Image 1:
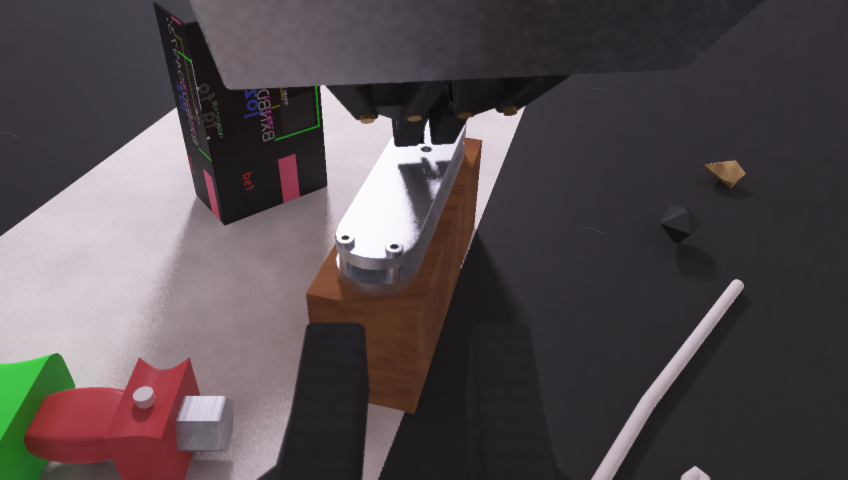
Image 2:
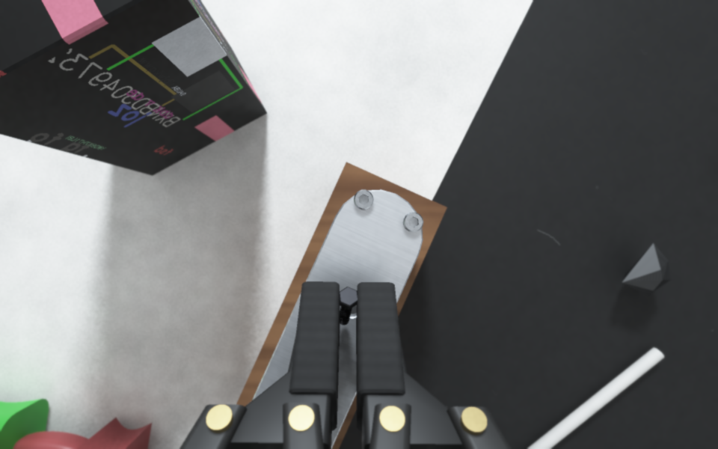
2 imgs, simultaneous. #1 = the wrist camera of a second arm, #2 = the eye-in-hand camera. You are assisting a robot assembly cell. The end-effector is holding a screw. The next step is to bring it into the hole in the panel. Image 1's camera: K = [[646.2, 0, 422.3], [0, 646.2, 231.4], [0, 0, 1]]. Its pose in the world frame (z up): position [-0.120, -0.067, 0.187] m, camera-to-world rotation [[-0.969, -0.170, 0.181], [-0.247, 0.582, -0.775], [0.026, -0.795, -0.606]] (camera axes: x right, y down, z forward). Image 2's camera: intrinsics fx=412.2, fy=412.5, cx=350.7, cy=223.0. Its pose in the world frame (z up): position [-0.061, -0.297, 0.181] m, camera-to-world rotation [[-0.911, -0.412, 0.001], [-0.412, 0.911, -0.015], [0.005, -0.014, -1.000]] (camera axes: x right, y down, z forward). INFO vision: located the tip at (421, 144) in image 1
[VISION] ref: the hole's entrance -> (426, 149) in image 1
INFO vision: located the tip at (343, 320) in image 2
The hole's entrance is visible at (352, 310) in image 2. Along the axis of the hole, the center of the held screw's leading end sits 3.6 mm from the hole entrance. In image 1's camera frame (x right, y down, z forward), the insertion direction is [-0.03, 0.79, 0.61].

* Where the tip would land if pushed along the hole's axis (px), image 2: (343, 317)
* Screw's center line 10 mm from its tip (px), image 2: (346, 307)

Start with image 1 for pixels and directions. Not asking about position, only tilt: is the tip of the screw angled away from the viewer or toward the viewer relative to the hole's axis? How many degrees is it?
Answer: Hard to tell from this view: probably between 45° toward and 14° toward. A closer look or another angle would help.

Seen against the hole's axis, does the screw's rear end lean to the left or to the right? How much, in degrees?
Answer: Unclear from this view: probably between 13° left and 18° right. I'd look again from closer, or from another side.

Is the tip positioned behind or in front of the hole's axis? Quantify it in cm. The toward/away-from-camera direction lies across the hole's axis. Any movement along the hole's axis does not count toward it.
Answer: In front, 0.25 cm

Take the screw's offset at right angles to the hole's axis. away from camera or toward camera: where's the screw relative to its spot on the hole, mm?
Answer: toward camera, 2.5 mm
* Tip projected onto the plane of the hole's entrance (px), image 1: (421, 152)
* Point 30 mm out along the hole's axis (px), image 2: (353, 337)

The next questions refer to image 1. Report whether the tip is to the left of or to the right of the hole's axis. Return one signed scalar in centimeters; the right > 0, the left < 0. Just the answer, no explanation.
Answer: -0.19

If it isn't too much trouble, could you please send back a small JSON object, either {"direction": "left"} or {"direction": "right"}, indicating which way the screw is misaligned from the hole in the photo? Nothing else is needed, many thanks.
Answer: {"direction": "left"}
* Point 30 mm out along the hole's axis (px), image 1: (428, 75)

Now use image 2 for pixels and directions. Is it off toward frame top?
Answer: No

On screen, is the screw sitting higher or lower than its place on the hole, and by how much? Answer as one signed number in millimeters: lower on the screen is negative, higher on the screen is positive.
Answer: -2.1 mm
